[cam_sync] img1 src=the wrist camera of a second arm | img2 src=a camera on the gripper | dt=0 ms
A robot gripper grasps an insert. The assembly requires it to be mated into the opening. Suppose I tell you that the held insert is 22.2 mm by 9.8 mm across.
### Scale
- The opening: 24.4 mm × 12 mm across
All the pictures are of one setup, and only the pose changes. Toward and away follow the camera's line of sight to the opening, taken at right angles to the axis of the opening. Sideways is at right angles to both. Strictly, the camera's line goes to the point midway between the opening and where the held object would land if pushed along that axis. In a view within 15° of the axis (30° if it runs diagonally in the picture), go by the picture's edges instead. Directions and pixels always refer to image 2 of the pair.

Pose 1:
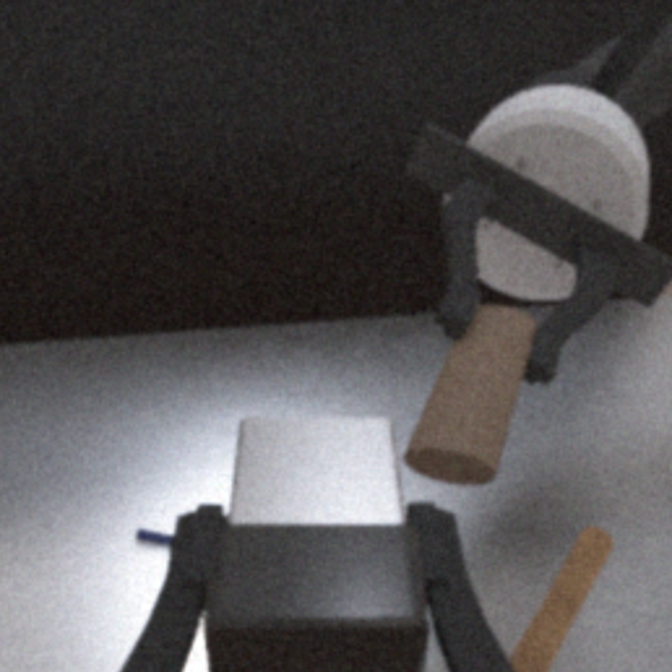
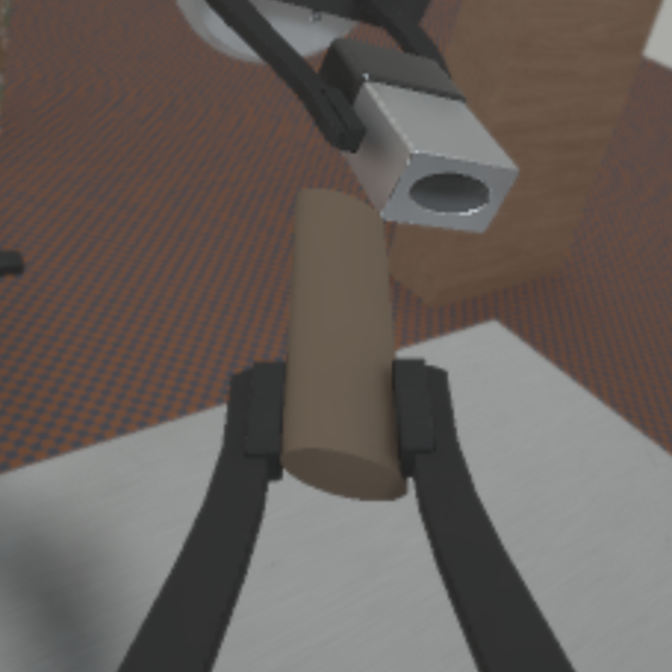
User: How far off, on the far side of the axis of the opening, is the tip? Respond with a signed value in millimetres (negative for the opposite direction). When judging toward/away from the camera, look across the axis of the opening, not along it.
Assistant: -19.4

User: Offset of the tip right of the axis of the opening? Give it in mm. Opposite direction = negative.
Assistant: -24.8

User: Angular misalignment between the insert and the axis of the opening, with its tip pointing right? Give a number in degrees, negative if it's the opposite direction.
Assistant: 14

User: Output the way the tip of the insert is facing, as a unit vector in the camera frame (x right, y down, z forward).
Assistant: [-0.04, -0.52, 0.85]

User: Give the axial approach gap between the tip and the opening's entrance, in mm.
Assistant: 3.9 mm

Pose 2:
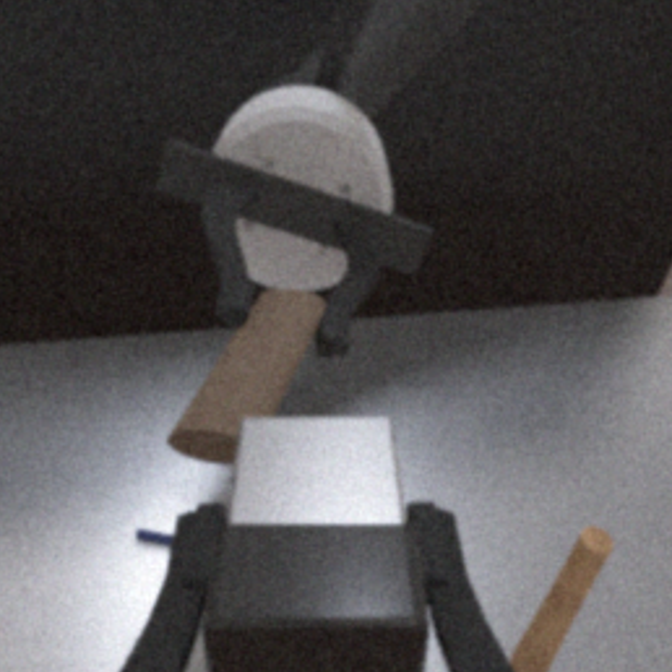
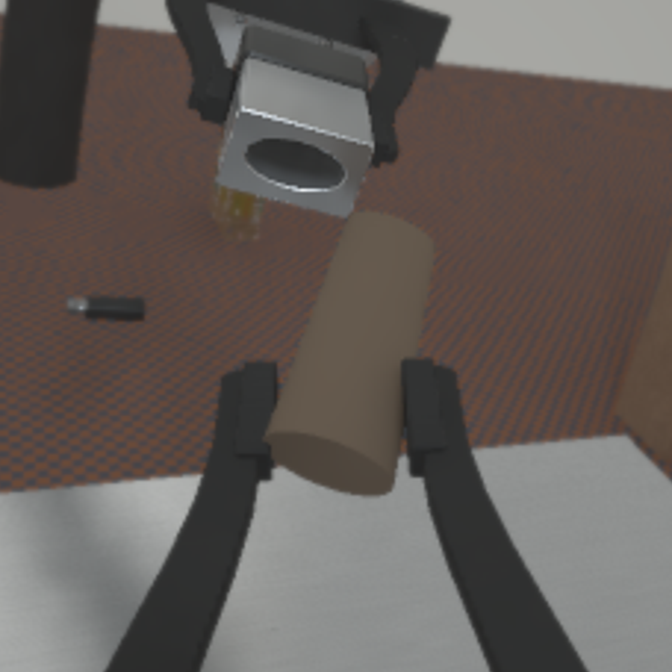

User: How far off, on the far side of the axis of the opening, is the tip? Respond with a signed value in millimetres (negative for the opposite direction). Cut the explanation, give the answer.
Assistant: 15.3

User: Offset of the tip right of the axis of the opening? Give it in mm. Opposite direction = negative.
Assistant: 21.1

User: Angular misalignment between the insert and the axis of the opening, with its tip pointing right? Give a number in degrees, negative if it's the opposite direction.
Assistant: 12

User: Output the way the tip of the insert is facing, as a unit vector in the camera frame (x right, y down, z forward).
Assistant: [0.15, -0.42, 0.89]

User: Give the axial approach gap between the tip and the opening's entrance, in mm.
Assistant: 10.4 mm
